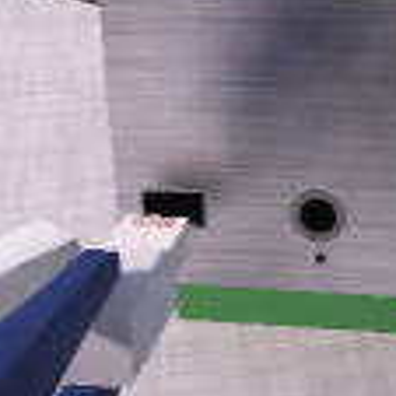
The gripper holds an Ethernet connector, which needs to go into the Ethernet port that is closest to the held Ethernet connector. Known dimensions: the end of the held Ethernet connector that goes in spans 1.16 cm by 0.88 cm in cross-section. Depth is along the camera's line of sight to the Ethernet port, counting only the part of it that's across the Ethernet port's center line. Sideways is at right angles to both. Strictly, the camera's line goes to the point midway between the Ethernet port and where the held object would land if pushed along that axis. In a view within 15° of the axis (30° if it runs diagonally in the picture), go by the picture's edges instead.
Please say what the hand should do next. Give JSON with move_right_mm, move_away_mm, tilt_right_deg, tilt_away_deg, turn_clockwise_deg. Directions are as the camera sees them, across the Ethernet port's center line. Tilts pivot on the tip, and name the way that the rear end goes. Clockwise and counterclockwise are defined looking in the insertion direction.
{"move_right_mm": 0.0, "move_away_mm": 0.0, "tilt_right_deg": 0, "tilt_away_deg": 0, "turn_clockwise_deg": 0}
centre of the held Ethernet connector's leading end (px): (158, 232)
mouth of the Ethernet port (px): (173, 208)
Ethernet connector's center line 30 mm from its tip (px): (102, 324)
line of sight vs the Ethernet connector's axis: 34.1 deg
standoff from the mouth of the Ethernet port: 8.8 mm
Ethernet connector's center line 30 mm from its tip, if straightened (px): (100, 324)
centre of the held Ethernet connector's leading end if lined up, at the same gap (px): (158, 232)
